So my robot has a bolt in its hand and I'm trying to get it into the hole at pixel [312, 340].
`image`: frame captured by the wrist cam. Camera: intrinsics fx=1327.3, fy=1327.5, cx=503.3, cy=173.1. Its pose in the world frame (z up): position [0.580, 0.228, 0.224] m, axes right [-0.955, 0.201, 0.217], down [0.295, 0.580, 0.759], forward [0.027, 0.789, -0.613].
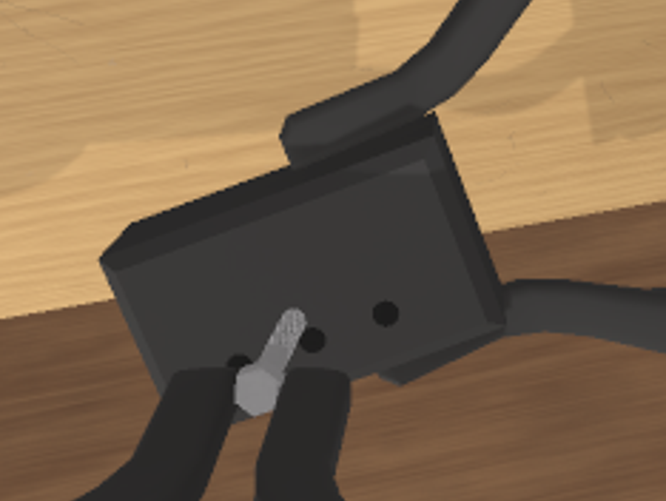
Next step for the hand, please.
Tilt the bolt's tail end 3 deg right, pivoting on its tip. Shift the bolt 2.9 mm right and 4.7 mm farther from the camera. Then guide it straight in.

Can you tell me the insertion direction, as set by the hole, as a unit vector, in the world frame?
[0.00, 0.64, -0.77]

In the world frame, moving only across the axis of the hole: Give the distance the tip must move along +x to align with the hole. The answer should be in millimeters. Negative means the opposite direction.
0.4

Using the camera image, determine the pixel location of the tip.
(294, 320)

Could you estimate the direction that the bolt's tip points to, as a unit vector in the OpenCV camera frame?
[0.01, -0.21, 0.98]

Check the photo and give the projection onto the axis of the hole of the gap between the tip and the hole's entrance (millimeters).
8.0 mm

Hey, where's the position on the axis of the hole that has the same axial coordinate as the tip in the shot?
(305, 362)

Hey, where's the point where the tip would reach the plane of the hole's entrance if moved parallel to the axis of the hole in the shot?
(301, 299)

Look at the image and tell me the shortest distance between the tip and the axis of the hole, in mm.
5.6 mm
